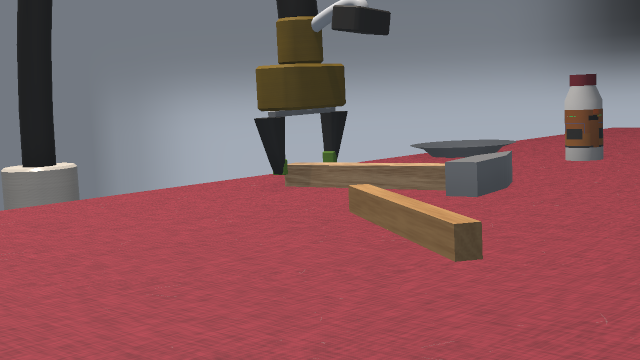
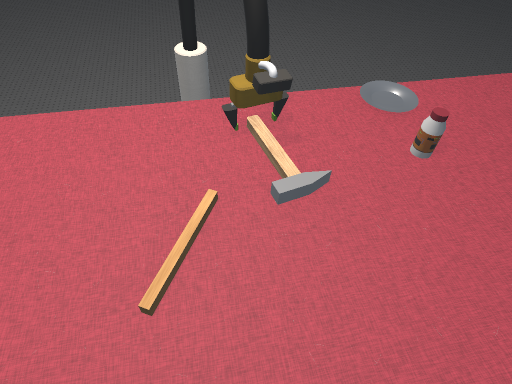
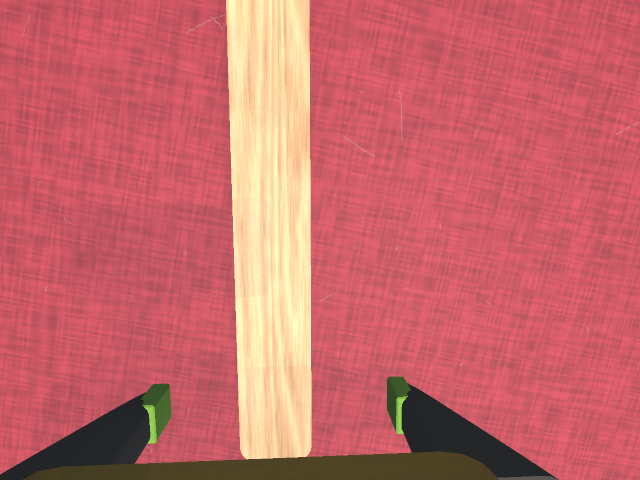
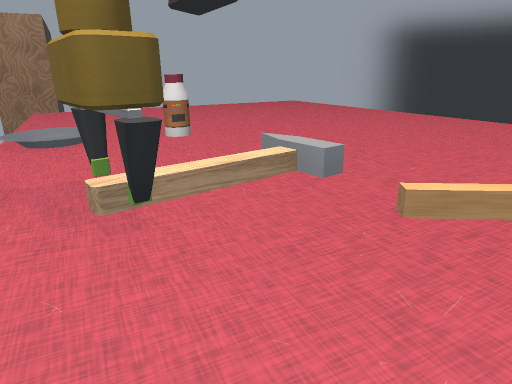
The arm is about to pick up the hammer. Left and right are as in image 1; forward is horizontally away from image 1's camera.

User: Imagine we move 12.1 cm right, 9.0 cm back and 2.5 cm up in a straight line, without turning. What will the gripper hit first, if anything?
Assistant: Nothing
